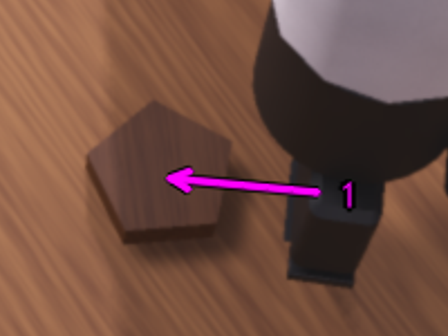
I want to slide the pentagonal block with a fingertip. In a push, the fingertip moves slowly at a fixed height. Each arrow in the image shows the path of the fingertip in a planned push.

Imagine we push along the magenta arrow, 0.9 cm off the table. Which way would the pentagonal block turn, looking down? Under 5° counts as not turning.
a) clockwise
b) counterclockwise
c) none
c
